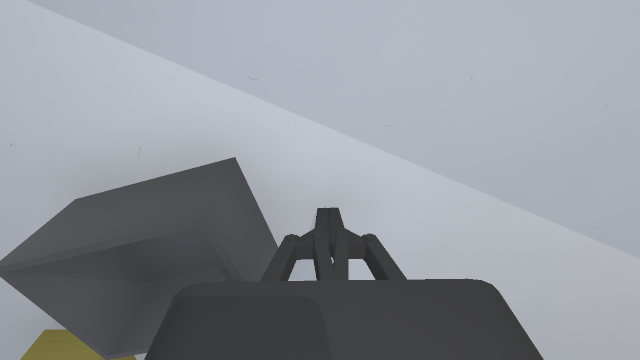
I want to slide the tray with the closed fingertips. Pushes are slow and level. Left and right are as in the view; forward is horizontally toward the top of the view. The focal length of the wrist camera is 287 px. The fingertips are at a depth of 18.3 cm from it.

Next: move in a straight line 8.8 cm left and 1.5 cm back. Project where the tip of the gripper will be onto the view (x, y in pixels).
(193, 233)

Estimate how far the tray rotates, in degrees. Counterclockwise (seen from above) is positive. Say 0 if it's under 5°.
0

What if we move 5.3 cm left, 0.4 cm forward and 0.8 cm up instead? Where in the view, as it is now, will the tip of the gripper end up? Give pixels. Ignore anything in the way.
(240, 218)

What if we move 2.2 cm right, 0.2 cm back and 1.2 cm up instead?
(364, 228)
